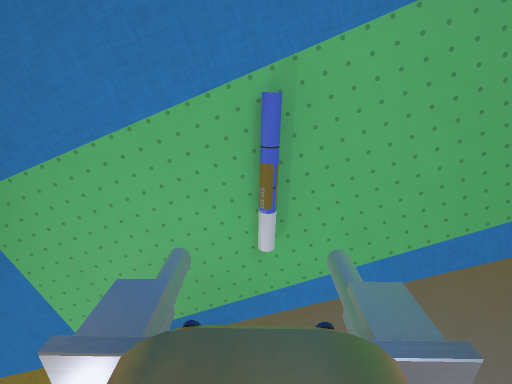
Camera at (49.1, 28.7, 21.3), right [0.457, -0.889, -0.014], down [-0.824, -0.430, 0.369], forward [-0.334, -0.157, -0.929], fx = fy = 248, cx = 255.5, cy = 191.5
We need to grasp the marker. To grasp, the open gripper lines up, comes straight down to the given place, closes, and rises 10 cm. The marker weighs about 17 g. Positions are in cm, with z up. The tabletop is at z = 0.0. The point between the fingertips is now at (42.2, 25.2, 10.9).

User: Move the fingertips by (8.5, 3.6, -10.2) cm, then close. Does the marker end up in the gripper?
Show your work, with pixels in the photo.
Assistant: Open fingertips: (224, 71) and (315, 72)
Their height above the table: 0.7 cm
Way in: clear.
Between the pads: nothing. They close 0.8 cm to the side of it.
Answer: No

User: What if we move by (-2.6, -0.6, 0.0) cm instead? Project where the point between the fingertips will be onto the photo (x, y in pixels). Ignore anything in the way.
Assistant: (245, 297)

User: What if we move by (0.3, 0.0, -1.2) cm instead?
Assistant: (261, 240)

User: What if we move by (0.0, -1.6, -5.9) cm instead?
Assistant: (277, 216)

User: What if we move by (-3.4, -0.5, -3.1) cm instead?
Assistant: (241, 270)

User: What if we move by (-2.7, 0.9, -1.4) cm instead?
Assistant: (224, 272)

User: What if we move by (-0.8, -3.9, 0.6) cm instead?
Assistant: (318, 305)

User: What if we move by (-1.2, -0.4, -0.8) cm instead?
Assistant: (254, 268)

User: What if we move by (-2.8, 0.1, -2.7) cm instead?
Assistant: (236, 264)
